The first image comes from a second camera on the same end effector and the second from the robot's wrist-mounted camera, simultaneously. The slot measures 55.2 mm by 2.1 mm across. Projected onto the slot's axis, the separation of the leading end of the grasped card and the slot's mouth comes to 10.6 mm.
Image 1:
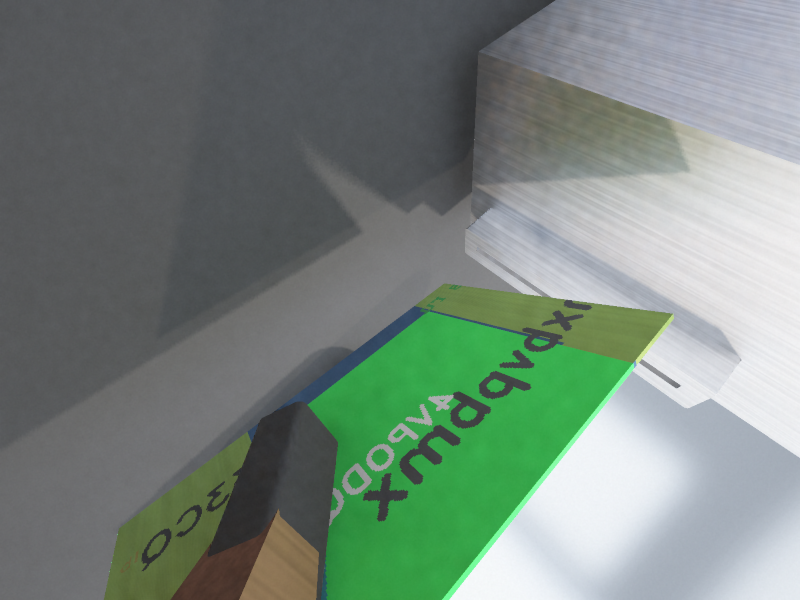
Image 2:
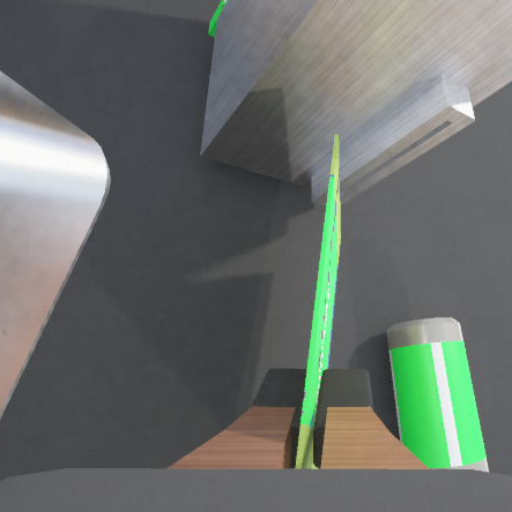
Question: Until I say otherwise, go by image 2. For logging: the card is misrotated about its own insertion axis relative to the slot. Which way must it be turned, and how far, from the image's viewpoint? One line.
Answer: clockwise 36.3 degrees

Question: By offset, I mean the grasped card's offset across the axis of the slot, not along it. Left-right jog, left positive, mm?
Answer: -13.2 mm

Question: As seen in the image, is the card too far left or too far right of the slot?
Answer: Too far left

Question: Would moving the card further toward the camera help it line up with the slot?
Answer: No

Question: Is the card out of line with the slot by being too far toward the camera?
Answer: Yes

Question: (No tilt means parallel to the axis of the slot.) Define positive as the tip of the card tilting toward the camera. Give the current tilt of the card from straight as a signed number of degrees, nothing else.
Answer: -5.6

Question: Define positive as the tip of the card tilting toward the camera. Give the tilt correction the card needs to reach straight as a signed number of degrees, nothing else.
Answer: 5.6

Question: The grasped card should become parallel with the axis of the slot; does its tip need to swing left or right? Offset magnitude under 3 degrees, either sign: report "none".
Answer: Left

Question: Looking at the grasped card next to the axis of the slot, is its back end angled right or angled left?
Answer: Left
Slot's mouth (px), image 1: [563, 308]
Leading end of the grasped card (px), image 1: [525, 295]
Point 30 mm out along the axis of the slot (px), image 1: [480, 393]
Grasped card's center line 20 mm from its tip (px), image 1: [461, 351]
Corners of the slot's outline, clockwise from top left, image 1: [477, 247], [680, 384], [674, 387], [477, 251]
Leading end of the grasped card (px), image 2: [338, 195]
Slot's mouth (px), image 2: [381, 167]
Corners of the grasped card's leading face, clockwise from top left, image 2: [335, 137], [338, 138], [340, 234], [338, 234]
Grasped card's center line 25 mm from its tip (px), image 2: [330, 277]
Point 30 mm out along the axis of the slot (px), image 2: [389, 260]
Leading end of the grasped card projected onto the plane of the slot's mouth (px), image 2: [337, 163]
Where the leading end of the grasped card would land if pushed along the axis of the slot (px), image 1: [556, 265]
